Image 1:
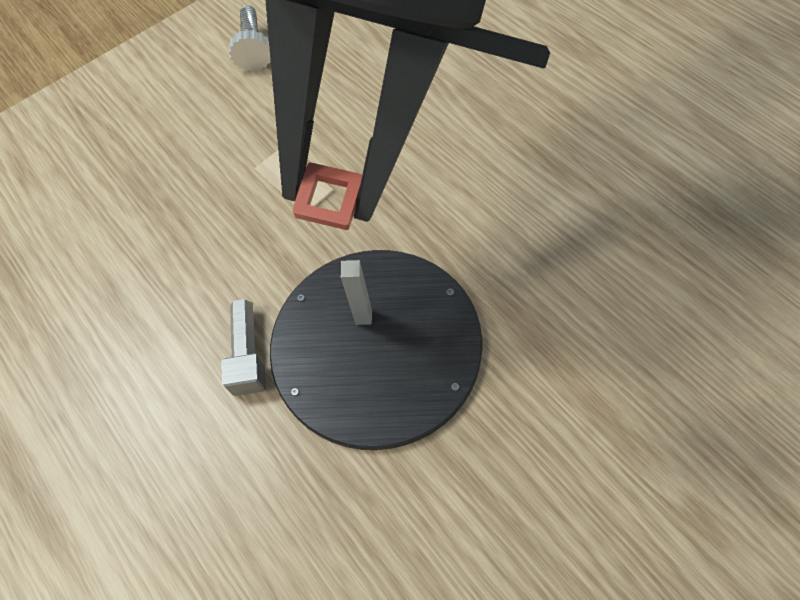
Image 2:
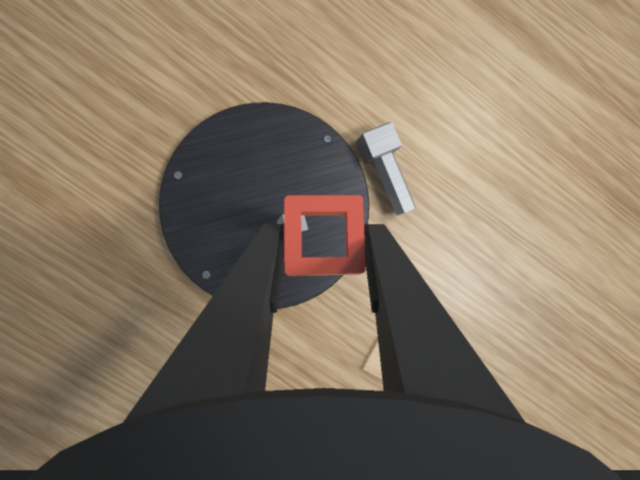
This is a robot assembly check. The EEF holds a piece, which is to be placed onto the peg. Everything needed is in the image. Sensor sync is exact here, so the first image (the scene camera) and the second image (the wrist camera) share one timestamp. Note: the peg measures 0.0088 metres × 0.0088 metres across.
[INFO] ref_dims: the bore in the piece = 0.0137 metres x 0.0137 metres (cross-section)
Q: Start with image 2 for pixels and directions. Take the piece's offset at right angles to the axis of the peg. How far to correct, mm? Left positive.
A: 4.8 mm

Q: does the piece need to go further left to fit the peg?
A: yes

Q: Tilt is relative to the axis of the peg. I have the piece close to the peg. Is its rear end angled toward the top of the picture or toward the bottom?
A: Top

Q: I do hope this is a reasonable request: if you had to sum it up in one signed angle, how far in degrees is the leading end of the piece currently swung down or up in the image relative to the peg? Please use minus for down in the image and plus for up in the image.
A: -9°

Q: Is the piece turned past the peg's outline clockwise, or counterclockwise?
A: clockwise

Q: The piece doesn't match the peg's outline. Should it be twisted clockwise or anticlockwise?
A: anticlockwise

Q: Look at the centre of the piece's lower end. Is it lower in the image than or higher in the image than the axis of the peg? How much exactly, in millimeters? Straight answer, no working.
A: 6.9 mm lower

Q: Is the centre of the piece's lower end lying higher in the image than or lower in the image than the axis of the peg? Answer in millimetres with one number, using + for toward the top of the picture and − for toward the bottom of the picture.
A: -6.9

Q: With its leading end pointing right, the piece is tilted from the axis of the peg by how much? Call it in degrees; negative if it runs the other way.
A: 6

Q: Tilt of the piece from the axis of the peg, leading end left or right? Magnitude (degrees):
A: 6° right

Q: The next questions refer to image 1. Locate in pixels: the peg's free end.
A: [350, 268]

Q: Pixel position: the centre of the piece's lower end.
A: [329, 199]

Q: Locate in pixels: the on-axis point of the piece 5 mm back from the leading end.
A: [327, 193]

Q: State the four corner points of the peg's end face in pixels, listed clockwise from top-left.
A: [341, 260], [359, 260], [359, 276], [340, 277]

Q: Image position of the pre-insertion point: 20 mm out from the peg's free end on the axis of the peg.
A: [344, 246]

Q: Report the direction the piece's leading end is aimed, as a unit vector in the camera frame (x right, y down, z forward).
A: [0.01, 0.29, 0.96]

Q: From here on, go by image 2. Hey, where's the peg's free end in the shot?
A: [295, 222]

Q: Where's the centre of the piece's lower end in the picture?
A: [323, 237]

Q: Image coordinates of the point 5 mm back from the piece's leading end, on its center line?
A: [324, 234]

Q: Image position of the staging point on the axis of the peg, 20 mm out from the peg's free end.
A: [300, 219]

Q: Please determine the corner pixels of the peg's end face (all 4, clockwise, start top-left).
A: [282, 214], [302, 209], [308, 229], [287, 235]

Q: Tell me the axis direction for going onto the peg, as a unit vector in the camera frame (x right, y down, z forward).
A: [-0.16, 0.03, 0.99]

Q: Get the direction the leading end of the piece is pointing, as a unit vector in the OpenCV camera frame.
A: [-0.06, 0.18, 0.98]

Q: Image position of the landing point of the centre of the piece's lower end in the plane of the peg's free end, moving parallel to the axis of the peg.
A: [306, 238]

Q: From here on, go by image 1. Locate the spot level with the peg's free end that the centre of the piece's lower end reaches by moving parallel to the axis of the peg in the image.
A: [344, 254]
